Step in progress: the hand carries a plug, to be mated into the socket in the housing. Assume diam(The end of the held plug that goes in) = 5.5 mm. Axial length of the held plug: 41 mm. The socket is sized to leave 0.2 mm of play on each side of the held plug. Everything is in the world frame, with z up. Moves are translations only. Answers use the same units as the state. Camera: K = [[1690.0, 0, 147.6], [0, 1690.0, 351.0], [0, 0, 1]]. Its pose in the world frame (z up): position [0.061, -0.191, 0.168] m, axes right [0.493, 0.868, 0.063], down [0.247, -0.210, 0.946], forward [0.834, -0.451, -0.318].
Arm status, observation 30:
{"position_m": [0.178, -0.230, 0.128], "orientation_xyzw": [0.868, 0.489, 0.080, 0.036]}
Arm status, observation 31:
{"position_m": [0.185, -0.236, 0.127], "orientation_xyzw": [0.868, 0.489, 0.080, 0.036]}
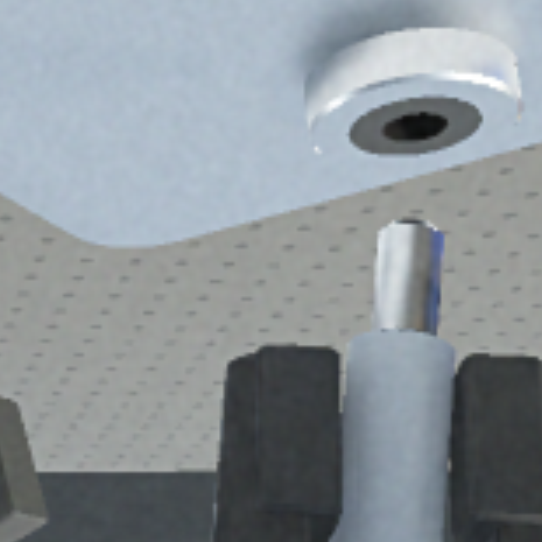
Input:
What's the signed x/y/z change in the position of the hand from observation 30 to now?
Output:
[0.007, -0.006, -0.001]

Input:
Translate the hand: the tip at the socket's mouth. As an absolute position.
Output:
[0.191, -0.237, 0.115]

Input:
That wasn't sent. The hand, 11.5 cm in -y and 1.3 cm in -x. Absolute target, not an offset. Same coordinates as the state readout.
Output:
[0.172, -0.351, 0.127]
